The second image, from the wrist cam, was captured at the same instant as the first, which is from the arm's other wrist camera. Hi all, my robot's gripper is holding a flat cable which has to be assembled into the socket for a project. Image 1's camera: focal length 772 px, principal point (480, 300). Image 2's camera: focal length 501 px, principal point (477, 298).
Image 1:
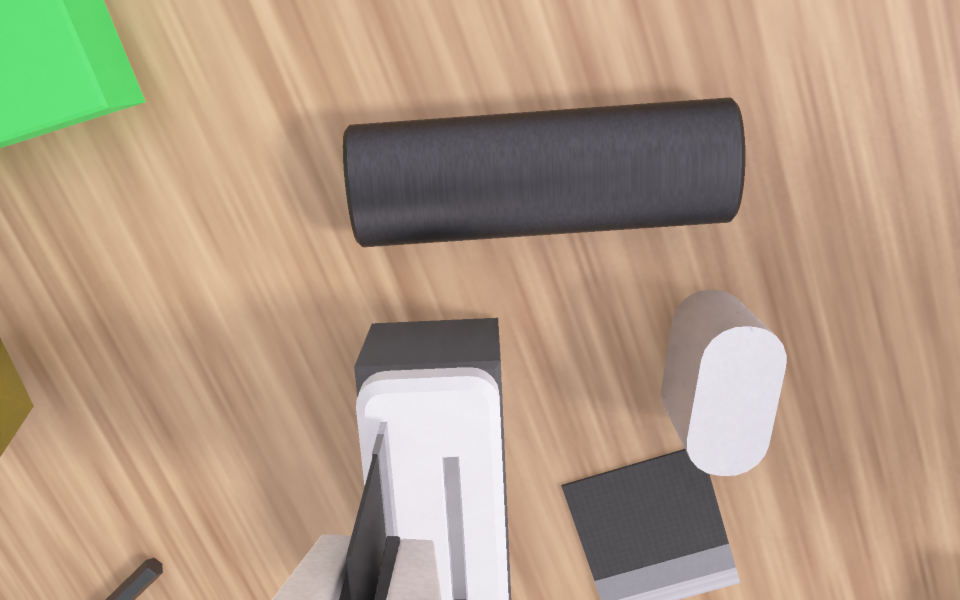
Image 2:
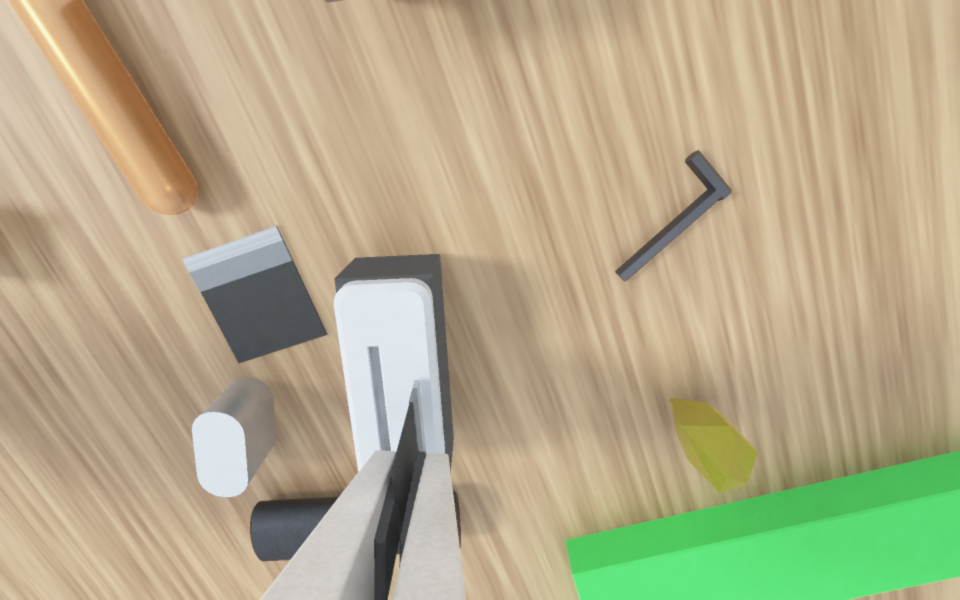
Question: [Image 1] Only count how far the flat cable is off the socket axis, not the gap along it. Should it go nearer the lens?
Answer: No

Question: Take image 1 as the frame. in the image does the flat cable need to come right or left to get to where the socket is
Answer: right

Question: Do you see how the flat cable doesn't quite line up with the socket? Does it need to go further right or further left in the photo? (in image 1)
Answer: It needs to go further right.

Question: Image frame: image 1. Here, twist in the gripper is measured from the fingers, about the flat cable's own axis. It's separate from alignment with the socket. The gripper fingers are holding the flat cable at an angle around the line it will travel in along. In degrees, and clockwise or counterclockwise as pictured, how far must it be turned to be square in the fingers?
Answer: 6 degrees, clockwise

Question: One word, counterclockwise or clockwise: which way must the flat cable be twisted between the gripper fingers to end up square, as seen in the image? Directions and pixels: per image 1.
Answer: clockwise
